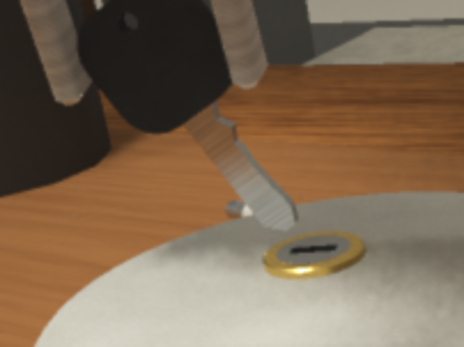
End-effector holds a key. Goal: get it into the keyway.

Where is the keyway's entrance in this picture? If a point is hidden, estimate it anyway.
(313, 249)
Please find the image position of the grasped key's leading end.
(291, 224)
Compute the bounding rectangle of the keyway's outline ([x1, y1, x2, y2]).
[288, 244, 338, 254]
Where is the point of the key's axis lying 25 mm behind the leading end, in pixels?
(212, 123)
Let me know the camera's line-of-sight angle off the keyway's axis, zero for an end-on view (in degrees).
70
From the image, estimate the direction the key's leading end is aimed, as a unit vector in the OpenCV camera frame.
[0.59, 0.78, 0.21]
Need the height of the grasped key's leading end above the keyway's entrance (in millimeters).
5.3
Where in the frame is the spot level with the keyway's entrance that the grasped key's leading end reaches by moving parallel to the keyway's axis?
(296, 249)
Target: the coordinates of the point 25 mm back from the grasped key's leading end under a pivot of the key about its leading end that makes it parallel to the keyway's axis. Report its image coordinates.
(270, 101)
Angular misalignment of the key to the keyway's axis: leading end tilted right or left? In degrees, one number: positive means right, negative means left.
28
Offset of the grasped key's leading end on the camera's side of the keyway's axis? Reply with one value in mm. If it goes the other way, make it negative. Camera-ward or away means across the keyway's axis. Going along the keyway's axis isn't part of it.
-1.5
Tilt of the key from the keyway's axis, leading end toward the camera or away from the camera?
toward
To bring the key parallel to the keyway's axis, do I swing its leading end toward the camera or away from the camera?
away
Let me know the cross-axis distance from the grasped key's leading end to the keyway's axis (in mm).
3.6
